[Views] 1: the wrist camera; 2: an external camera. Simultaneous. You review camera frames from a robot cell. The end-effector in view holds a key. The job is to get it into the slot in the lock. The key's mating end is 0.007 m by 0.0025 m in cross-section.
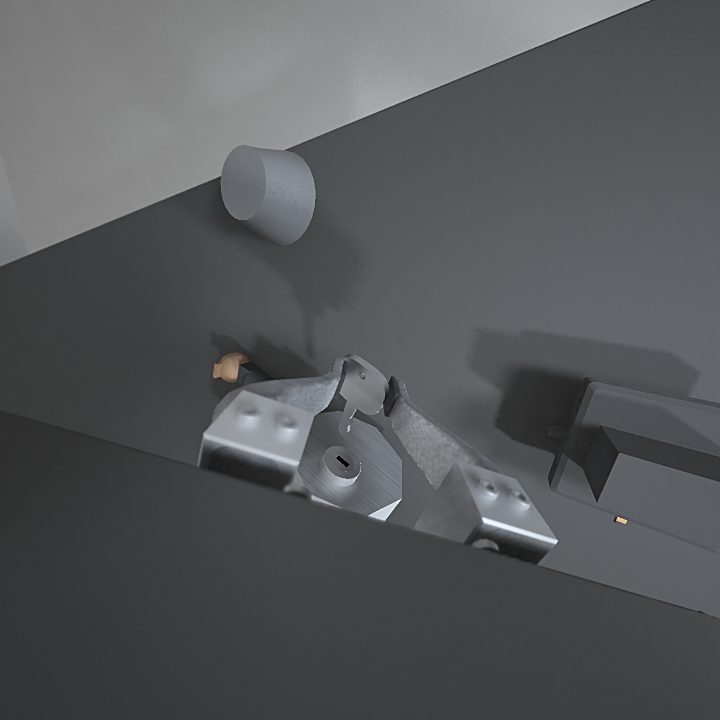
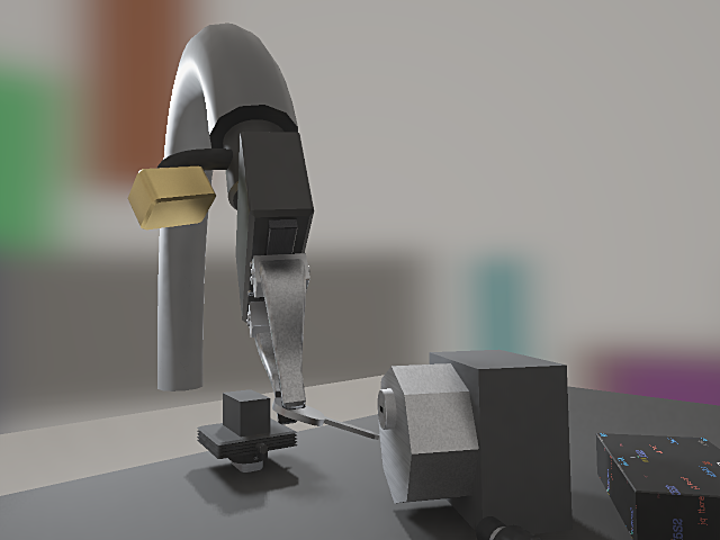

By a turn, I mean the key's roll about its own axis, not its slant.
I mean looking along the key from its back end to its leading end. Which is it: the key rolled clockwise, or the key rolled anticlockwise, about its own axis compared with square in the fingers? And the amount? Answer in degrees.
clockwise, 29°
